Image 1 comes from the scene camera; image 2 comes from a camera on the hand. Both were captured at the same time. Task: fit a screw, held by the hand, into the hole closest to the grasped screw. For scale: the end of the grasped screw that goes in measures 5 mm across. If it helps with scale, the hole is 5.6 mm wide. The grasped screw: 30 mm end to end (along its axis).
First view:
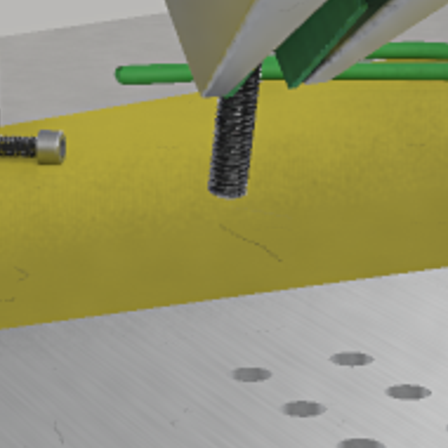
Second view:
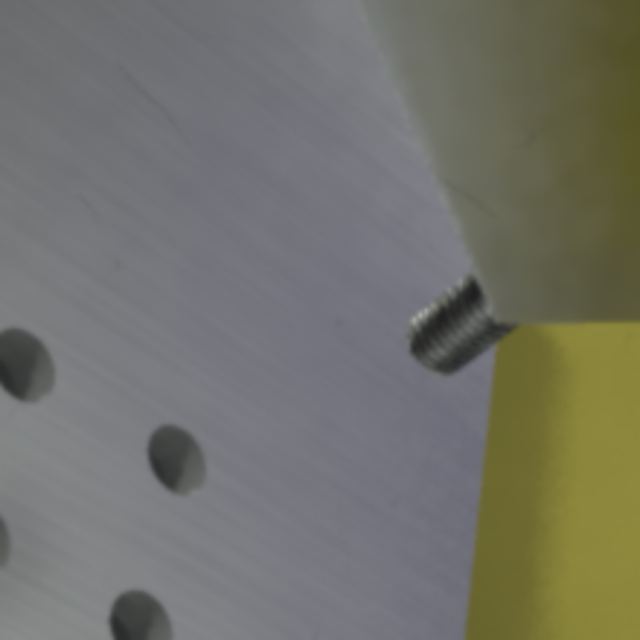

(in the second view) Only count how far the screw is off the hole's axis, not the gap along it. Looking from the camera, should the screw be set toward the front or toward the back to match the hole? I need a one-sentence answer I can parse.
It should be set toward the front.

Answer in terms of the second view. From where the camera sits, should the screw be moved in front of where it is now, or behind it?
in front

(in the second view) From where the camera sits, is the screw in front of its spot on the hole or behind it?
behind

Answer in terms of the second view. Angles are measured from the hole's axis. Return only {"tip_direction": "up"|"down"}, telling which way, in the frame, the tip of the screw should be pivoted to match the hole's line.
{"tip_direction": "up"}

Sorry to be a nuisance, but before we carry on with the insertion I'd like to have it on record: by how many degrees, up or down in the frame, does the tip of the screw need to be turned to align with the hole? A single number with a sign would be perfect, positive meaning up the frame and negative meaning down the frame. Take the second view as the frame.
+9°

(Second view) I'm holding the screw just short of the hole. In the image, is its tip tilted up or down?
Down

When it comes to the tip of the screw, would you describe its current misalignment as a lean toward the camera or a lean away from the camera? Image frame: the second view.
Away

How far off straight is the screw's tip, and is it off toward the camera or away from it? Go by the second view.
9°, away from the camera

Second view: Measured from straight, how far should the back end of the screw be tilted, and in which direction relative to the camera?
9°, away from the camera
